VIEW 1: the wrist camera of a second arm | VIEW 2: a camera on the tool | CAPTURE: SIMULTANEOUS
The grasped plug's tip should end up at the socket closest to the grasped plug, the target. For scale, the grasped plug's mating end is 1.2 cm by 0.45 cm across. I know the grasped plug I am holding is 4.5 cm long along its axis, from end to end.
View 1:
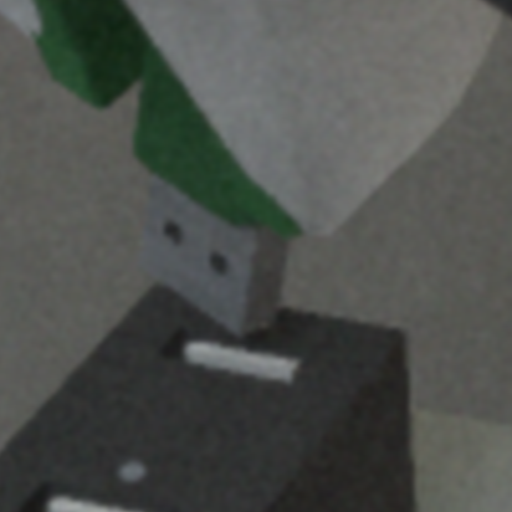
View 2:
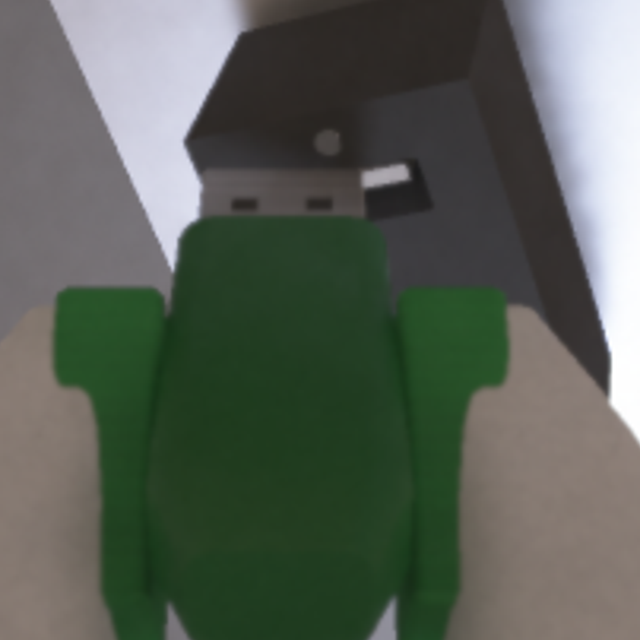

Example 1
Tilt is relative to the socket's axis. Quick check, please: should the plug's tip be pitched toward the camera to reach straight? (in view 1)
Yes
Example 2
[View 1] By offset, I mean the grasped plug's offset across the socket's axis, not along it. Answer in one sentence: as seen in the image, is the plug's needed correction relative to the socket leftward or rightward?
Its needed correction is rightward.
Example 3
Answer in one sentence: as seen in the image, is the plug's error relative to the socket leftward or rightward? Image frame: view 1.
Its error is leftward.
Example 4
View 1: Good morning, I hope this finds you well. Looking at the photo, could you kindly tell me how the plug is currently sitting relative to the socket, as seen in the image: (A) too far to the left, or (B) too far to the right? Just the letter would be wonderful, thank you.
A
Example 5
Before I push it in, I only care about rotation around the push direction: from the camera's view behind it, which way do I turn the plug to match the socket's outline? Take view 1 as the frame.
Counterclockwise
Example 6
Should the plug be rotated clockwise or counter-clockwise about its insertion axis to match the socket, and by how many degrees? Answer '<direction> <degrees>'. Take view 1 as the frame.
counter-clockwise 19
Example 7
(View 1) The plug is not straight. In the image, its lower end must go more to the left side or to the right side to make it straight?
right
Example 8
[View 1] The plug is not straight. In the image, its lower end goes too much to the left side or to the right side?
left
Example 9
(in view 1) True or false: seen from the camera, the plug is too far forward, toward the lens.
False
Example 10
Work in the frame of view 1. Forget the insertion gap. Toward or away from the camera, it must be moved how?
Toward the camera
